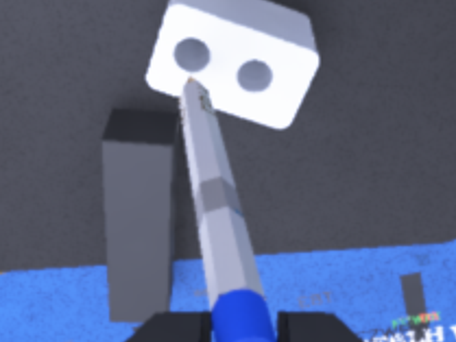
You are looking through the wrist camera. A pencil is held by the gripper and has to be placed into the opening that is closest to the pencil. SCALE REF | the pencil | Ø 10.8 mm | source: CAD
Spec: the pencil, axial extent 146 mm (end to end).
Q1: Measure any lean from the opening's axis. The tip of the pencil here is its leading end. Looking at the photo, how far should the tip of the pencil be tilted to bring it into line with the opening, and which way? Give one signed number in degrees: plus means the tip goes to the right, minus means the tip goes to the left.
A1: 7°

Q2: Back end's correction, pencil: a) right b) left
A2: b

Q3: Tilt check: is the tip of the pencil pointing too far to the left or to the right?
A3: left

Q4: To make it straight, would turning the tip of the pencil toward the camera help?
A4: Yes

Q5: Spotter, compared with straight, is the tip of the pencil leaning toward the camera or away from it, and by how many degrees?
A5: Away from the camera, 7°

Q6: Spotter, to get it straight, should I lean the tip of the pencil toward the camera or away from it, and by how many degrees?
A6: Toward the camera, 7°

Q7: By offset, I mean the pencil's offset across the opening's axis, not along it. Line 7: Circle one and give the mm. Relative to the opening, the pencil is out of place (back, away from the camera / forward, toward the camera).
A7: Back, away from the camera, 7.4 mm

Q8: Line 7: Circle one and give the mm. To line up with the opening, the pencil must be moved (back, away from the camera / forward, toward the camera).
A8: Forward, toward the camera, 7.4 mm

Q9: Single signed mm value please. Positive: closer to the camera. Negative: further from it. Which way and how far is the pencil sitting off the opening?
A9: -7.4
